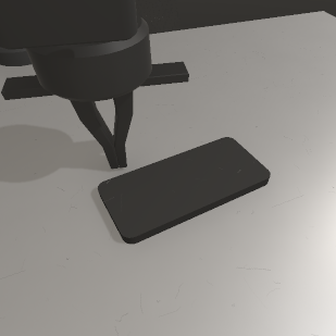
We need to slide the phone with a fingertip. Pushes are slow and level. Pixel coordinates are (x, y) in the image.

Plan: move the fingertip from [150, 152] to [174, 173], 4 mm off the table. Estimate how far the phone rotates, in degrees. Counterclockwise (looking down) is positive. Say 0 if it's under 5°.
0
